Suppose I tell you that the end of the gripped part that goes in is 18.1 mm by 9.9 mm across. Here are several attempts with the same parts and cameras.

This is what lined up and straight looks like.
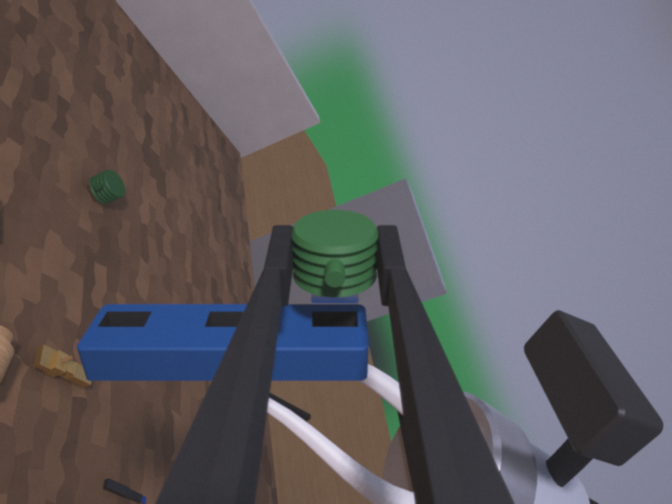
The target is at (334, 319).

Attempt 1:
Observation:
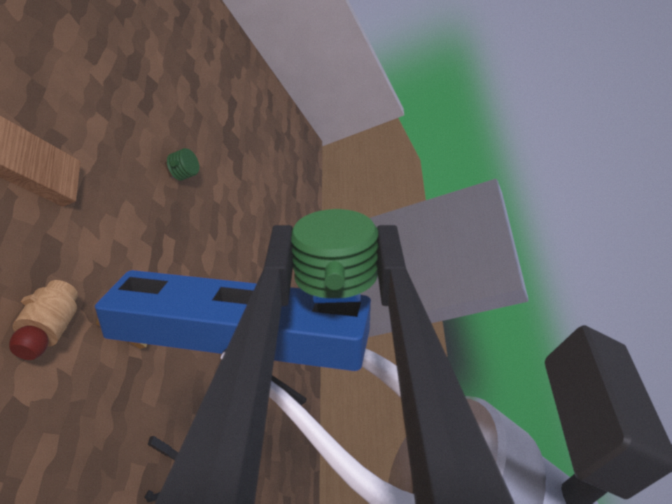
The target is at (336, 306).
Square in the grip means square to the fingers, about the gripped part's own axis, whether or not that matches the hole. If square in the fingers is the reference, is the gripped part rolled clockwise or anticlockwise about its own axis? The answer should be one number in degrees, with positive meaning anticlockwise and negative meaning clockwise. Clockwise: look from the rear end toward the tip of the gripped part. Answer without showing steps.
0
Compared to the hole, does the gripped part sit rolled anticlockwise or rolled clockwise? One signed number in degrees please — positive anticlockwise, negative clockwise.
+11
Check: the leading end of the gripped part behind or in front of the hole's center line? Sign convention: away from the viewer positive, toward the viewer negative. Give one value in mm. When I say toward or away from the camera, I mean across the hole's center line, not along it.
-1.7

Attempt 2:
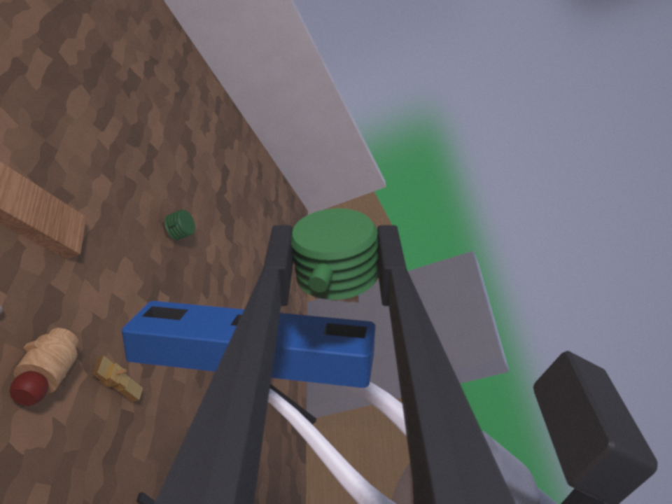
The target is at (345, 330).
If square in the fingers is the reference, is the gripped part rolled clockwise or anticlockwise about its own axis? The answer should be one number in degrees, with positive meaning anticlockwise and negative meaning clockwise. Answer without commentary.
-15
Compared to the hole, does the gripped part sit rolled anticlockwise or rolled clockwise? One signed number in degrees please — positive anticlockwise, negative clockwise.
-7
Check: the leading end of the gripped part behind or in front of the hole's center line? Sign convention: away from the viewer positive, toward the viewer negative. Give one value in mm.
-16.7

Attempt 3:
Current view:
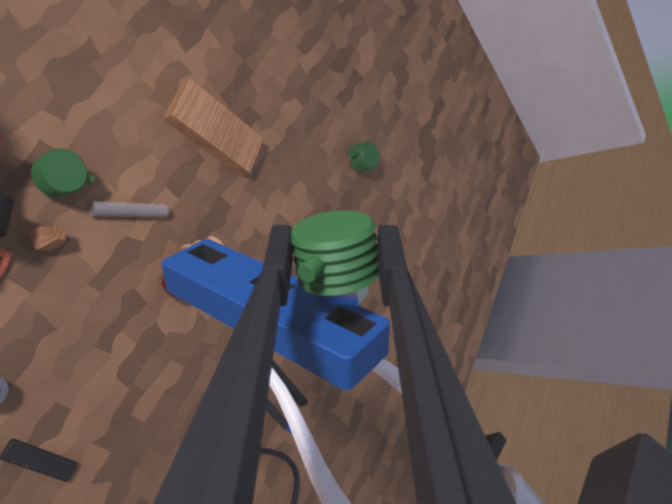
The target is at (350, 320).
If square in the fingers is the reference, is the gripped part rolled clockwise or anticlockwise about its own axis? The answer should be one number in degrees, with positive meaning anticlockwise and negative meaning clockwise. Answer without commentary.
-26
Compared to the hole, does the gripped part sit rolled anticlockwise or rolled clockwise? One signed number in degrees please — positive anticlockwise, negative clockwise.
+13
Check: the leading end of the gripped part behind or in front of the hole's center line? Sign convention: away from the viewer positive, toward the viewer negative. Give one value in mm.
+4.1

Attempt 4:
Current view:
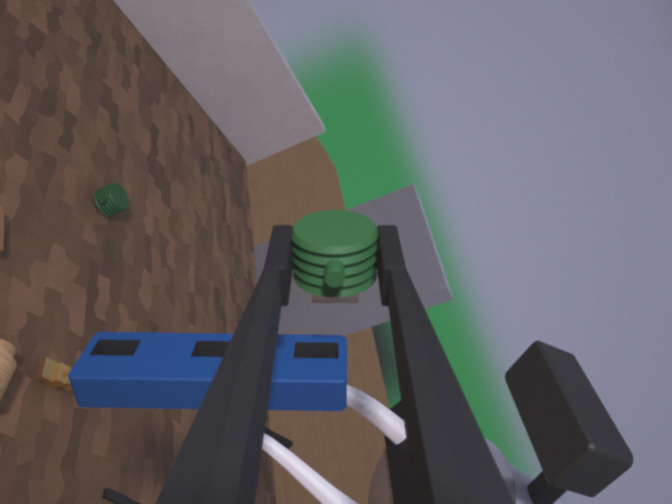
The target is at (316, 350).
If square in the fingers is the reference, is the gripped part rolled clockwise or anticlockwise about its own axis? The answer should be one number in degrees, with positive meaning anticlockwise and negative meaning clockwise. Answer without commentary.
0
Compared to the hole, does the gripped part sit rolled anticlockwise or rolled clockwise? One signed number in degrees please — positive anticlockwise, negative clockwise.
+1

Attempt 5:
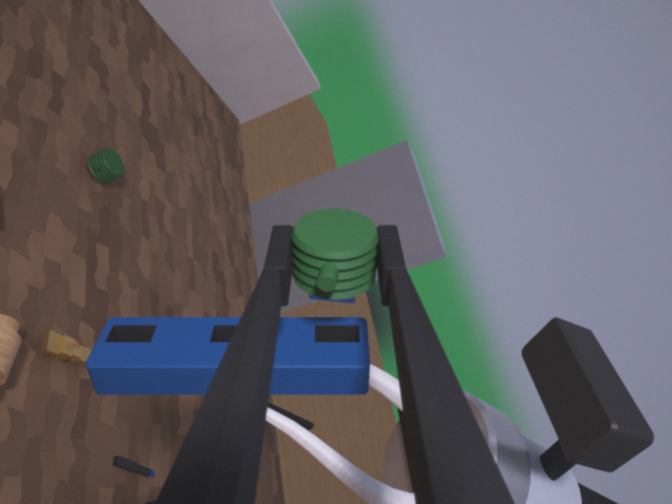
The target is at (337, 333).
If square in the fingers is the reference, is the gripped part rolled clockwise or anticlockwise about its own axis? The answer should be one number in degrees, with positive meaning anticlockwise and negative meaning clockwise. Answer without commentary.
-7
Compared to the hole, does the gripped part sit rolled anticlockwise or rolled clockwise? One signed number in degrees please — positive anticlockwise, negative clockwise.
-7
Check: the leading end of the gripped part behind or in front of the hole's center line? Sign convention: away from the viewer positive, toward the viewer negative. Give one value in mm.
+2.9

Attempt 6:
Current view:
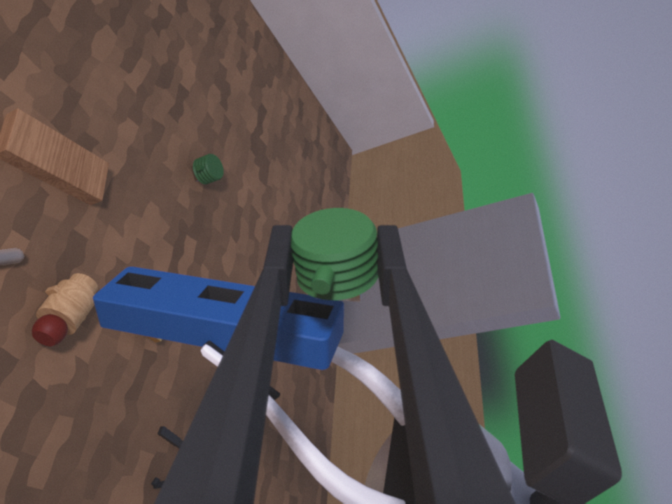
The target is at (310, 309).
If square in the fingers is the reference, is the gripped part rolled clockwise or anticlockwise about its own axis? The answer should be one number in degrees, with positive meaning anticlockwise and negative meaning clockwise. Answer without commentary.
-13
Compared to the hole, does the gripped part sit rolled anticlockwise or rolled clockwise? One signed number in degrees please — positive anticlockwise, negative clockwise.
+3
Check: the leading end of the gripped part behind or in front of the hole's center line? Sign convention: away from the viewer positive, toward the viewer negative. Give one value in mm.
-12.1

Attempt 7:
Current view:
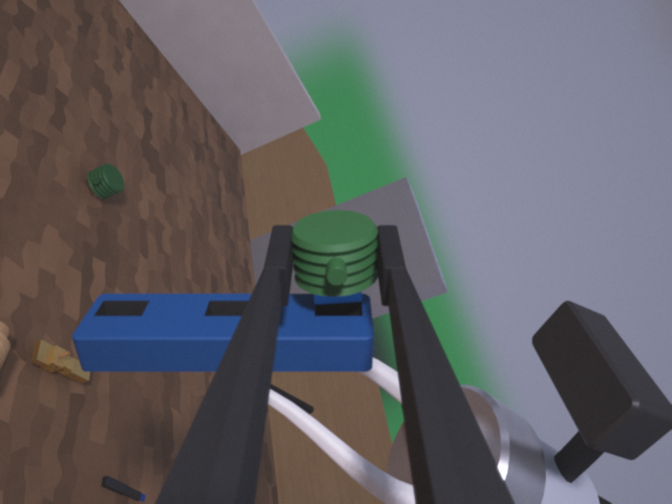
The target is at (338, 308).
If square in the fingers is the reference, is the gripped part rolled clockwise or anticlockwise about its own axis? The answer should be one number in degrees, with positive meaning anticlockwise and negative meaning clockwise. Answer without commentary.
+2
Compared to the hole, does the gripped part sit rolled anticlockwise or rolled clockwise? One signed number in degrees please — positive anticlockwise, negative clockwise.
+2
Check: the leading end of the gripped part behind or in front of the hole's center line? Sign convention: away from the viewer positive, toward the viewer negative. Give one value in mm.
+2.7
